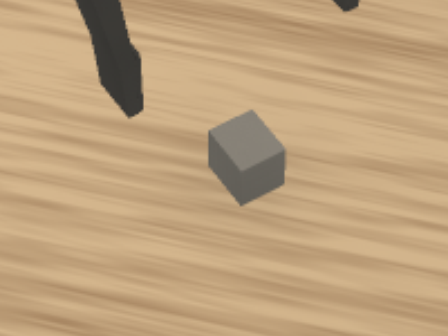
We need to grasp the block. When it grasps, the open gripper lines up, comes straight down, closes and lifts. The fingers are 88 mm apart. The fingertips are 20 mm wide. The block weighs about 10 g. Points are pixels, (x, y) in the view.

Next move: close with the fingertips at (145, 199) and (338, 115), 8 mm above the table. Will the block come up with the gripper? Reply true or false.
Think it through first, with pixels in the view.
Way in: clear.
The fingers overlap it by 14 mm from their tips.
Width at the pads: 20 mm
Once gripped, the pads press on it head-on.
Weight: about 10 g
Center of mass: (246, 157), 5 mm horizontally from the middle of where it's gripped
The pads can hold that.
Answer: true
